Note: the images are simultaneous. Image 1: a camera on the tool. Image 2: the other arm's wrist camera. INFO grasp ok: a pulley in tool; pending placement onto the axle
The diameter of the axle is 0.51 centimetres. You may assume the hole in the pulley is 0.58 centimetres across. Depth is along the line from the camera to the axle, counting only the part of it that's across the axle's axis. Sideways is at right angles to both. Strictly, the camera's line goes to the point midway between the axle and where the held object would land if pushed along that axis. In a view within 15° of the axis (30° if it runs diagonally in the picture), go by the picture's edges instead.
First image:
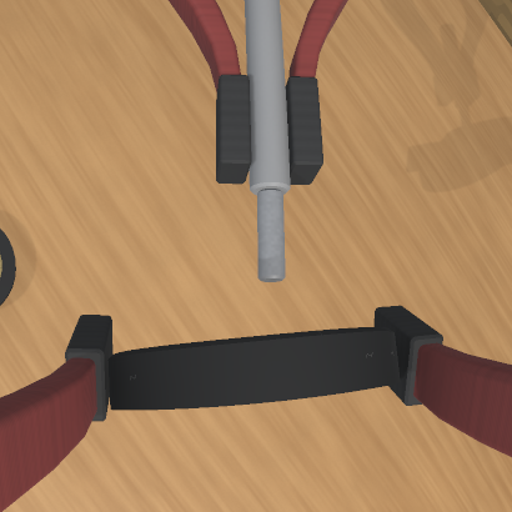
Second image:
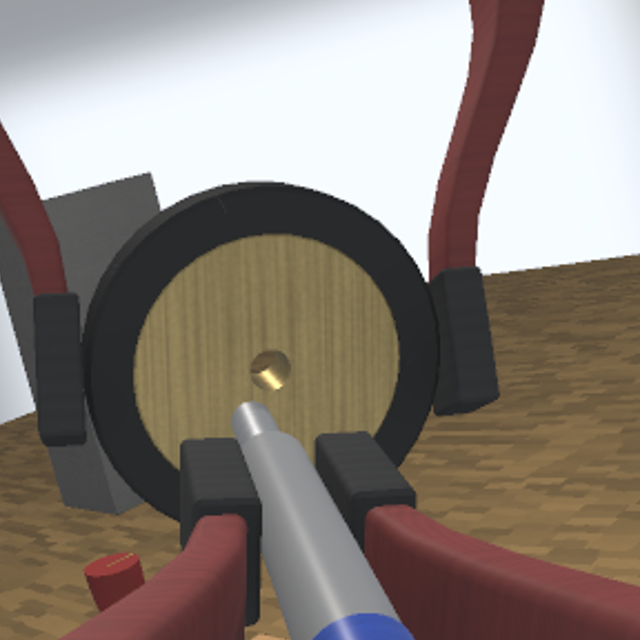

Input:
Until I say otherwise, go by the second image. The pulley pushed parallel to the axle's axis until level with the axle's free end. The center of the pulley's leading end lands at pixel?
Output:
[284, 394]
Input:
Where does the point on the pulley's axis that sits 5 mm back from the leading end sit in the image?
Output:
[262, 361]
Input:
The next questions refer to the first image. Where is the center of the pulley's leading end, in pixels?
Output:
[251, 347]
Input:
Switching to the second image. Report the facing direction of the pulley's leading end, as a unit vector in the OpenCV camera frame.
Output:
[0.10, 0.01, -0.99]
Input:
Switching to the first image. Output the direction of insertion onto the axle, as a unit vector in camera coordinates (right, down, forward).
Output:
[0.03, -0.92, 0.39]
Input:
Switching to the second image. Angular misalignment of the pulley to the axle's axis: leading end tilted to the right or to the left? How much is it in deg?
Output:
4° right
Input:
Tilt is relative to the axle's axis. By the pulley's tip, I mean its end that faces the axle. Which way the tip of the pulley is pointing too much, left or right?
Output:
It points too much to the right.
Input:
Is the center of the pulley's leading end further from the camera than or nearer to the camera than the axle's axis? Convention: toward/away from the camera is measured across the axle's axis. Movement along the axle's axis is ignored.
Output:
nearer
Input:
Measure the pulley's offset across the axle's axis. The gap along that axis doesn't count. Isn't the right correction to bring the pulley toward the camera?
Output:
No
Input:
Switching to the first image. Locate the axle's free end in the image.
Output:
[271, 280]
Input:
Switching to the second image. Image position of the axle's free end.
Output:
[251, 420]
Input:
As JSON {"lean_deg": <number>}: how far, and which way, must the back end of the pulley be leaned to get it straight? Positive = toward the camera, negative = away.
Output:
{"lean_deg": -3}
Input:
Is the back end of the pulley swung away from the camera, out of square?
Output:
No
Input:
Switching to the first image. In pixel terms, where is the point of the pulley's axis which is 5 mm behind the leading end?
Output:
[253, 375]
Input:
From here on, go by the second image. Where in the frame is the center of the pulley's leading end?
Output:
[270, 370]
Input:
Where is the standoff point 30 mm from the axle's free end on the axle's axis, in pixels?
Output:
[226, 365]
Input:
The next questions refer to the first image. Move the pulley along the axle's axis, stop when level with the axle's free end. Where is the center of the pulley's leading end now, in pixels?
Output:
[251, 277]
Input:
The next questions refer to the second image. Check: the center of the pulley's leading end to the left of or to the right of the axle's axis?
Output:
right
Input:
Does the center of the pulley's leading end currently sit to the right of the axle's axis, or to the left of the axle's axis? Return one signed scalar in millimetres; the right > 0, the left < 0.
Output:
5.2
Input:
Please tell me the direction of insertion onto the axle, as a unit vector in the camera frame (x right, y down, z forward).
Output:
[0.01, 0.00, -1.00]
